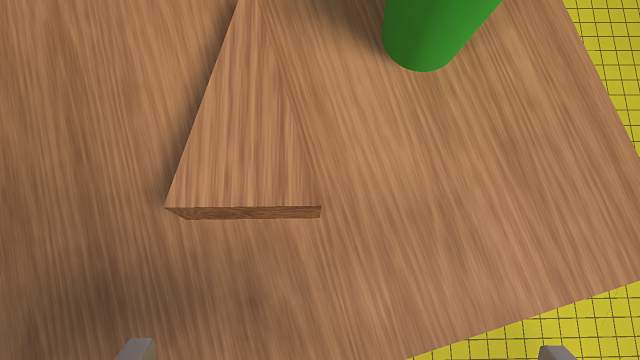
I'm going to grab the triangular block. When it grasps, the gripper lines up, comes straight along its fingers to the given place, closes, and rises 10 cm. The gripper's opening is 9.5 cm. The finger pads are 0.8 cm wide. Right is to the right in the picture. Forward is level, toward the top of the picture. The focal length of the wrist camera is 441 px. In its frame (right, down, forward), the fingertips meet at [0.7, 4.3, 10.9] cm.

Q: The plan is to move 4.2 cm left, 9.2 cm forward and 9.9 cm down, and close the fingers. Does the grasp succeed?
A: Yes.
